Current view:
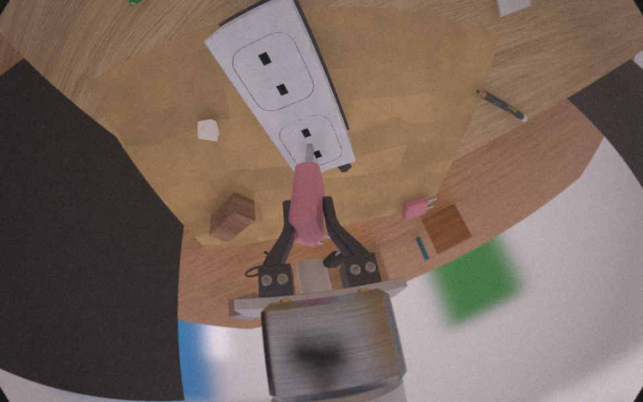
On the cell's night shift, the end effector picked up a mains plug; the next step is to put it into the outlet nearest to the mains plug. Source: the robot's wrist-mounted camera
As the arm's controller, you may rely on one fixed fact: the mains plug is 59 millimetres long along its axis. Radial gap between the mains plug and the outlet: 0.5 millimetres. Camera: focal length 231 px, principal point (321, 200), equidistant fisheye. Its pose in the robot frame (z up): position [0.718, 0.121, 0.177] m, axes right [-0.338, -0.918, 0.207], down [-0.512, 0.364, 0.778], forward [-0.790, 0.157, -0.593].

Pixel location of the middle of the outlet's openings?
(312, 144)
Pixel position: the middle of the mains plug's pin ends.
(313, 156)
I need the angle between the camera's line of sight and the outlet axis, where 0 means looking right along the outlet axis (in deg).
40.9
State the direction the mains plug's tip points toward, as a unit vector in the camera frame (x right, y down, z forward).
[0.04, -0.88, 0.47]
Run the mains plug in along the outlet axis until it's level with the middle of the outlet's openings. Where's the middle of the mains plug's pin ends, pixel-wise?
(312, 153)
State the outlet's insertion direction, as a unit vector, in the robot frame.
[0.00, -0.11, -0.99]
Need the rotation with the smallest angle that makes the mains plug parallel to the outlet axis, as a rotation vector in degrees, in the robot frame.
[10, 4, 0]
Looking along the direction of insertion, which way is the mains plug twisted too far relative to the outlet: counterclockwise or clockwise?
clockwise
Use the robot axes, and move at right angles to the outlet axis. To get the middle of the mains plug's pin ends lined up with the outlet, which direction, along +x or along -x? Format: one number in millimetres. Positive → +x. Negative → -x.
8.8
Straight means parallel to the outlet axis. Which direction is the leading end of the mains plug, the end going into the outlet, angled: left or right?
right
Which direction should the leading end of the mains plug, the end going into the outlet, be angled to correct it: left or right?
left
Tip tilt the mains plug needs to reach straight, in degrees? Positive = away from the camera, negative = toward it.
+6.8°
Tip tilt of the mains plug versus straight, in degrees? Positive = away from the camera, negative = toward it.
-6.8°
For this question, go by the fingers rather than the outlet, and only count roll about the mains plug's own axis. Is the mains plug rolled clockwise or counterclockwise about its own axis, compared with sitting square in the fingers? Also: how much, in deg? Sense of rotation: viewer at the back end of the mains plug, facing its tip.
10.6° counterclockwise
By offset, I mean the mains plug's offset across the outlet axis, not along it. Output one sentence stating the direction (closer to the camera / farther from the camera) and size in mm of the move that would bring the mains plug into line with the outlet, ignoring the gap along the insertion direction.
Move it 9.3 mm closer to the camera.
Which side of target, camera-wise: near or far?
Far.
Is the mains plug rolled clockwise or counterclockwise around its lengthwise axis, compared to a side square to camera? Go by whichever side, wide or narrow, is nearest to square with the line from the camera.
counterclockwise
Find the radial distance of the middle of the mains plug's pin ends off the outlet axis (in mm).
9.3
